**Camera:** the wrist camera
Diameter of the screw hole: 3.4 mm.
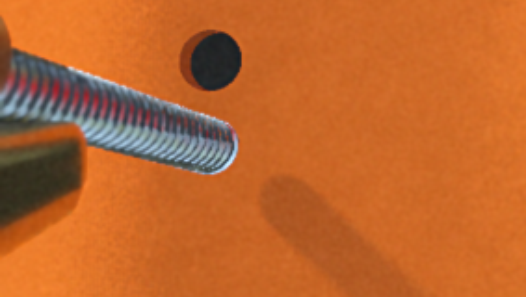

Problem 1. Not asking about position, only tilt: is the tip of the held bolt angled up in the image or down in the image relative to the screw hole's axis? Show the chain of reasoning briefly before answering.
Tip at [212, 147]
10 mm back along its center line: [120, 119]
If it were straight, that would be at [135, 145]
The difference has a component of 24.0 px up in the image
At about 22.31 px/mm, that's 24.0 / 22.31 = 1.1 mm
Its rear end leans asin(1.1 / 10) = 6° that way, so its tip points down in the image
Final answer: Down
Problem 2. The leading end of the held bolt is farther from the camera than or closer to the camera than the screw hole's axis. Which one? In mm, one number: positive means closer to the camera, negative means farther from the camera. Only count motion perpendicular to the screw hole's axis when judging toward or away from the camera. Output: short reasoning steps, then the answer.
Tip at [212, 147], screw hole at [210, 60]
Gap along the axis ≈ 2.8 mm
Pushed straight in, it lands at [230, 148]
Its miss has a component of 33.7 px closer to the camera
Scale that way ≈ 18.67 px/mm
Offset = 33.7 / 18.67 = 1.8 mm
Final answer: 1.8
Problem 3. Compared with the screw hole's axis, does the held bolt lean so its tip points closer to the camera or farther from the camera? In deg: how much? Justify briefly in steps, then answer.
Tip at [212, 147]
10 mm back along its center line: [120, 119]
If it were straight, that would be at [135, 145]
The difference has a component of 20.5 px farther from the camera
At about 22.4 px/mm, that's 20.5 / 22.4 = 0.9 mm
Its rear end leans asin(0.9 / 10) = 5° that way, so its tip points closer to the camera
Final answer: 5° closer
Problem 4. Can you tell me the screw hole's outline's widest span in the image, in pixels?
64
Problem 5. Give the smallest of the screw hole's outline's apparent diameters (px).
61
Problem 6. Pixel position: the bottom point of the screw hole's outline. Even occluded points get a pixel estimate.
[205, 91]
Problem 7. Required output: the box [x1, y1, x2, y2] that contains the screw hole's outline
[178, 29, 242, 91]
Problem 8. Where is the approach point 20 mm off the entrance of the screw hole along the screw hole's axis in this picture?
[37, 26]
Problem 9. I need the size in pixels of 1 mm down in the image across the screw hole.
18.4
